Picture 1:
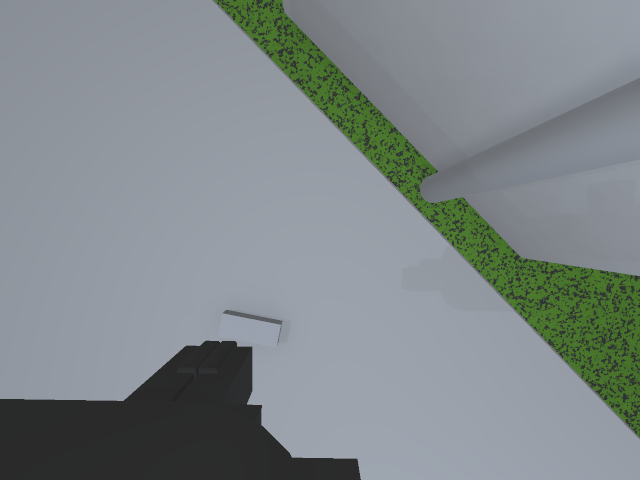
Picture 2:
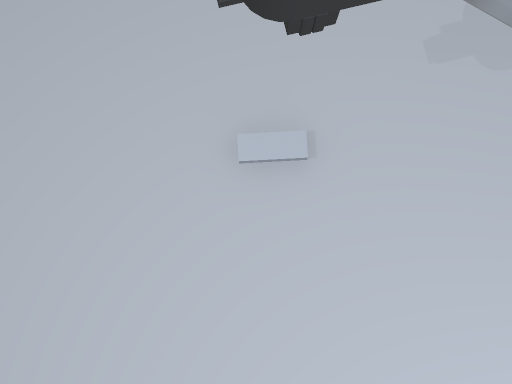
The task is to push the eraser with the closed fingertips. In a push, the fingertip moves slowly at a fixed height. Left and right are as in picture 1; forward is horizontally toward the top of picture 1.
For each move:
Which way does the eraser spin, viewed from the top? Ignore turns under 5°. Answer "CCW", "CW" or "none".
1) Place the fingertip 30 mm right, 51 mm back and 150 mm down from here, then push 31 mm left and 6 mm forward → none
